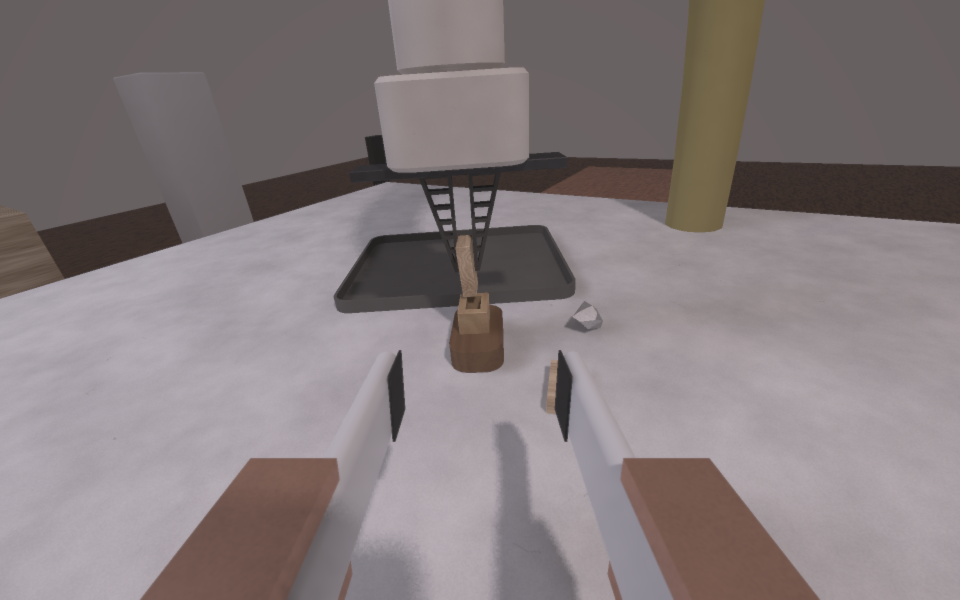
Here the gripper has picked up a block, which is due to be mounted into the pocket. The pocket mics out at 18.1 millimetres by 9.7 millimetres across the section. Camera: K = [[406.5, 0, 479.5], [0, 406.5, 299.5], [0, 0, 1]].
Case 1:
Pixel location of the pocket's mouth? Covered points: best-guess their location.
[473, 302]

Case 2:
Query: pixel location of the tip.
[470, 290]

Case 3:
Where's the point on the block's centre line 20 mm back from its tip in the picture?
[467, 264]

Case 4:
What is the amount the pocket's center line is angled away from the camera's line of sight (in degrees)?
62

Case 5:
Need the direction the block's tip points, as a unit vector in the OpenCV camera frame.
[0.11, 0.83, 0.55]

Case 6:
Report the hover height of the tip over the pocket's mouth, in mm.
2.9

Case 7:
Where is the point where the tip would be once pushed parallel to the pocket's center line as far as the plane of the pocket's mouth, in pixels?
[471, 293]

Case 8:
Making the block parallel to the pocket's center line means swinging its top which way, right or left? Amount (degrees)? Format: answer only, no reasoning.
3° right

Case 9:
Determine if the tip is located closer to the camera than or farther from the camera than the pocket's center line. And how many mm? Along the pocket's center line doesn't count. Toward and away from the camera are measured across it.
12.7 mm farther

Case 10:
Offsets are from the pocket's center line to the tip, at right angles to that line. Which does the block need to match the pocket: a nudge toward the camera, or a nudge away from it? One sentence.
It needs a nudge toward the camera.

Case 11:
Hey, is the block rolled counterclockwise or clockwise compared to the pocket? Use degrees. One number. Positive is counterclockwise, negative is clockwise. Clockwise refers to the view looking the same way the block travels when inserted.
-1

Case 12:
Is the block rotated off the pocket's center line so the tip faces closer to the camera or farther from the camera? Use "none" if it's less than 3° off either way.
Farther

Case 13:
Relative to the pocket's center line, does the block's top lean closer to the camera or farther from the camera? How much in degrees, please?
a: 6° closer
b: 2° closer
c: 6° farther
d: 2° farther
a
